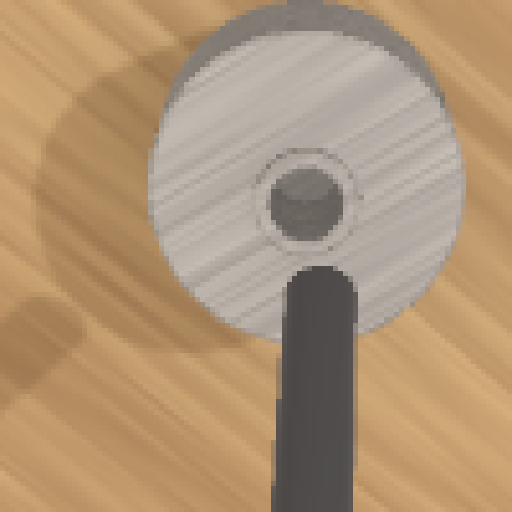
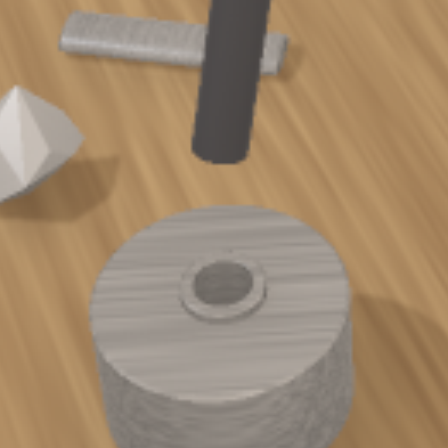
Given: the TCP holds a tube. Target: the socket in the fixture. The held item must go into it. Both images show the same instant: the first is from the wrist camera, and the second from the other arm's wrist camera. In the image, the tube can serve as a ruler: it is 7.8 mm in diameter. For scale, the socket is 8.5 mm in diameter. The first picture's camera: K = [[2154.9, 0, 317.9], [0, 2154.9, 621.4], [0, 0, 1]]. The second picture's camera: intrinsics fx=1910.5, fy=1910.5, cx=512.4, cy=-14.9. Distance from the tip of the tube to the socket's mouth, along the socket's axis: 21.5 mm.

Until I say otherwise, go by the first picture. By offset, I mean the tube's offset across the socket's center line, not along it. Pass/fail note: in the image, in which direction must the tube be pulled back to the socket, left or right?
Left

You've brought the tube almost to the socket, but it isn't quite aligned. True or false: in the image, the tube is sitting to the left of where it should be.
False

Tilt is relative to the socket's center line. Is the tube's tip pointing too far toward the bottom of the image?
No

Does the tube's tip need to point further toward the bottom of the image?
Yes

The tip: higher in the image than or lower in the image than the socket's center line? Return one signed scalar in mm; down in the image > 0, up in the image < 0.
+4.5

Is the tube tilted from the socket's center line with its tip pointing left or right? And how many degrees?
2° right

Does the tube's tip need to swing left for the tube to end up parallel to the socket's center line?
Yes
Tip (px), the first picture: (320, 296)
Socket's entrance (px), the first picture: (306, 205)
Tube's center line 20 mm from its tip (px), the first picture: (316, 412)
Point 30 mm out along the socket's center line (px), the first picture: (307, 278)
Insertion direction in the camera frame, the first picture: [-0.01, -0.42, 0.91]
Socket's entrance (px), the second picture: (222, 282)
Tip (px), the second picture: (219, 150)
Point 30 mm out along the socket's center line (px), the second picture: (207, 128)
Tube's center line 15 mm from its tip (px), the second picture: (233, 52)
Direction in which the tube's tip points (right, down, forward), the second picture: [-0.18, 0.90, 0.39]
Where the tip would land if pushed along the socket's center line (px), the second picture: (230, 257)
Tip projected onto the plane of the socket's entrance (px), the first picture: (318, 243)

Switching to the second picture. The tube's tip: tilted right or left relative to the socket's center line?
Left

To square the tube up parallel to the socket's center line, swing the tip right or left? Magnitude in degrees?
12° right
